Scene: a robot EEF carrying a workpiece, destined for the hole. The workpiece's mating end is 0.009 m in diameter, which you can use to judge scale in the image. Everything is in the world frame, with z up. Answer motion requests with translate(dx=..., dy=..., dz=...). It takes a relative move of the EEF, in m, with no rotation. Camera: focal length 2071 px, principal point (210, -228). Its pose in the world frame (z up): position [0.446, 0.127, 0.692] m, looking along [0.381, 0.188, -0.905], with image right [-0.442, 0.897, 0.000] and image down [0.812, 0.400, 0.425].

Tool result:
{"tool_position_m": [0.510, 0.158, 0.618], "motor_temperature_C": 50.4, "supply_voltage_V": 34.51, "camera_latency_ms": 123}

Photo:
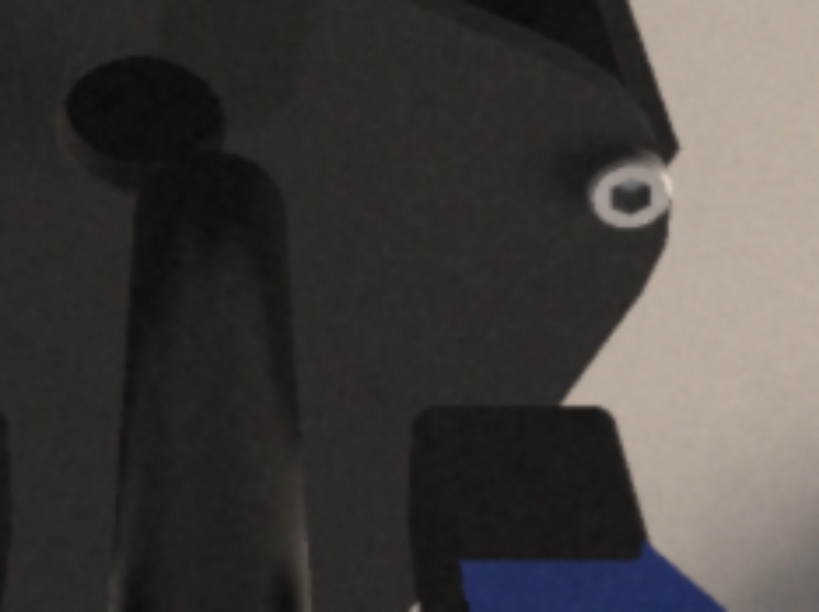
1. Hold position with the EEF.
translate(dx=0.000, dy=0.000, dz=0.000)
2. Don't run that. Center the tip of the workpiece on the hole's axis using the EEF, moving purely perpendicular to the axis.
translate(dx=0.001, dy=-0.004, dz=0.000)
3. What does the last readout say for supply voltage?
34.51 V
